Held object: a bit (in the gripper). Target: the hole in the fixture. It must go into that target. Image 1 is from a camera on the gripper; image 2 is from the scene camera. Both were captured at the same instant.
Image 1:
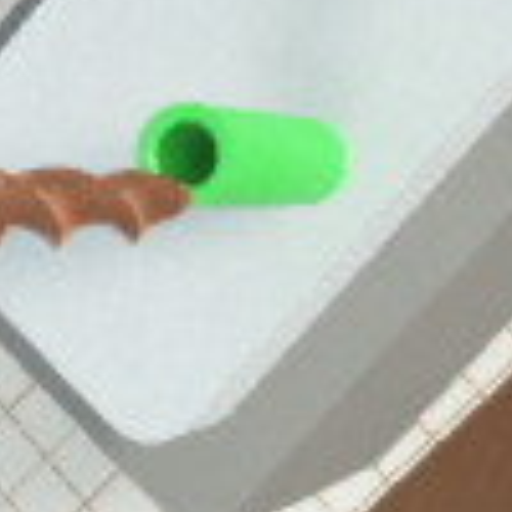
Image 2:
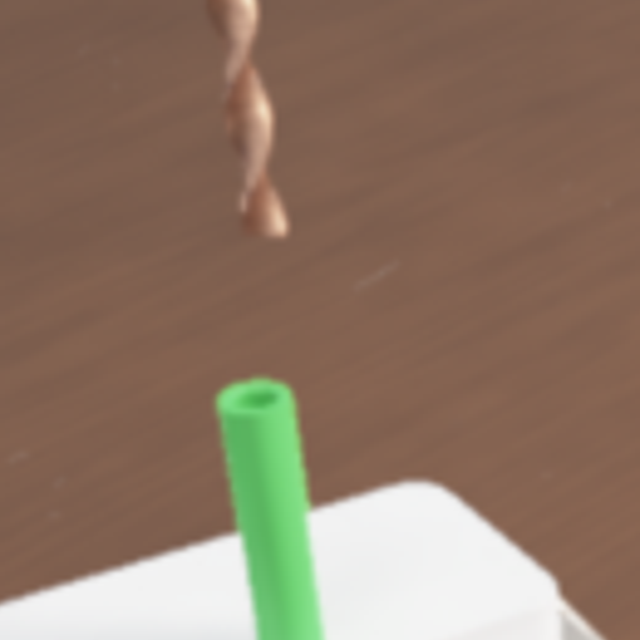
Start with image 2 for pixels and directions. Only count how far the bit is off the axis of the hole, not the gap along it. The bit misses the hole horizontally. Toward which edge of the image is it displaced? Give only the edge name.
right
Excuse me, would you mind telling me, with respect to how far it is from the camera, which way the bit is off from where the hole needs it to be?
Too near the camera
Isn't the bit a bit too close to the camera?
Yes
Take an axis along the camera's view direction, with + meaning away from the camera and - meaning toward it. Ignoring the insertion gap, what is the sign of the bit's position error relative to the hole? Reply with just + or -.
-
